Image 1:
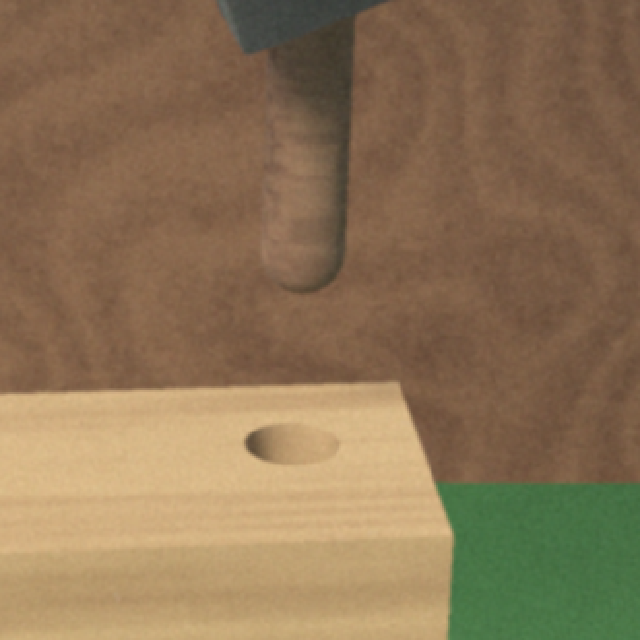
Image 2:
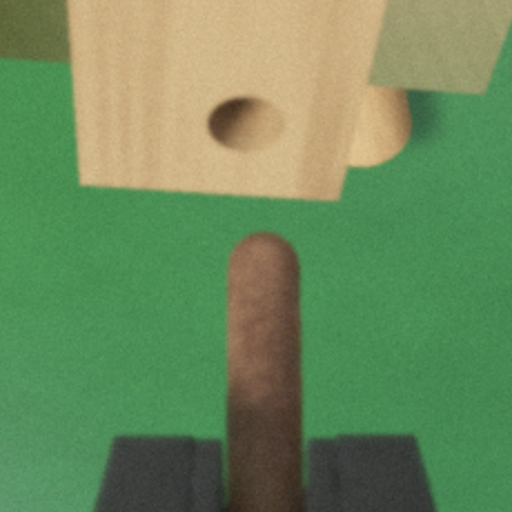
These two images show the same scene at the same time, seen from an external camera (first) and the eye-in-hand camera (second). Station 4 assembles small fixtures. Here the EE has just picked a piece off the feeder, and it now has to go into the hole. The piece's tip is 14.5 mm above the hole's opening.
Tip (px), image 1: (301, 289)
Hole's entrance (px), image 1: (292, 444)
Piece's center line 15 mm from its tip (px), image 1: (307, 133)
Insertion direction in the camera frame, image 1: [-0.06, 0.91, 0.40]
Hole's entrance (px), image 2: (246, 125)
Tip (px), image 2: (263, 239)
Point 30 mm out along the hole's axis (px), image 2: (245, 362)
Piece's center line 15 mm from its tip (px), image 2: (264, 363)
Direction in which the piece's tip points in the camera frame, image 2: [-0.01, -0.92, 0.39]
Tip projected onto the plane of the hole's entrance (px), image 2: (263, 130)
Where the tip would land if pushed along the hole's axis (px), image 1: (296, 434)

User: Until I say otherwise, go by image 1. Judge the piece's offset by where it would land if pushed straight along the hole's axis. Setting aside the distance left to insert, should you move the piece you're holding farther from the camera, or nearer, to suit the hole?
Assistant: Nearer

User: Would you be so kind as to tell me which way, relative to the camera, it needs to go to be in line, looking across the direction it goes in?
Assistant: Toward the camera

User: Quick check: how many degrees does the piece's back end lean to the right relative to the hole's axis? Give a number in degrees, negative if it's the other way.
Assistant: 0

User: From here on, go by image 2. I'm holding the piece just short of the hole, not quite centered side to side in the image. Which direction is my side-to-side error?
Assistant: Rightward.
